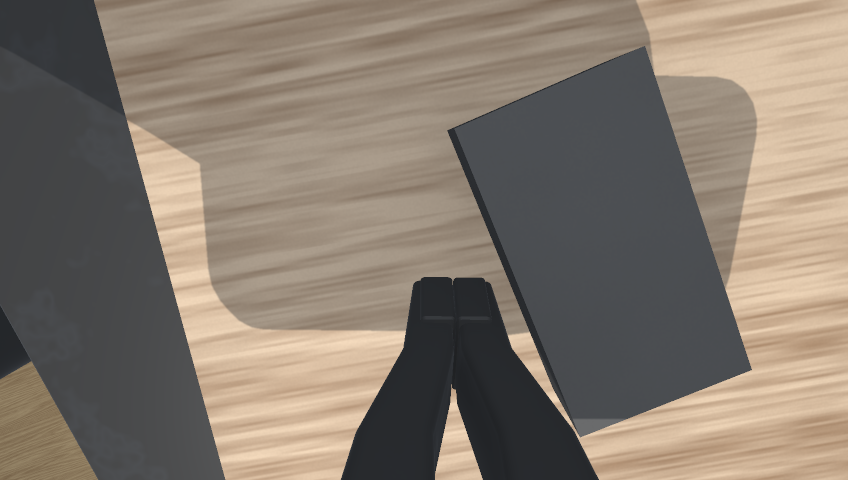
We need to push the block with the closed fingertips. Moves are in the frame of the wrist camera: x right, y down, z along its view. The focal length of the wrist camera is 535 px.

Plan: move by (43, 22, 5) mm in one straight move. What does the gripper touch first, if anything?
The block

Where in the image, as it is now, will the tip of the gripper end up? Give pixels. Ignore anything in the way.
(611, 393)

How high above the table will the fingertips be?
24 mm
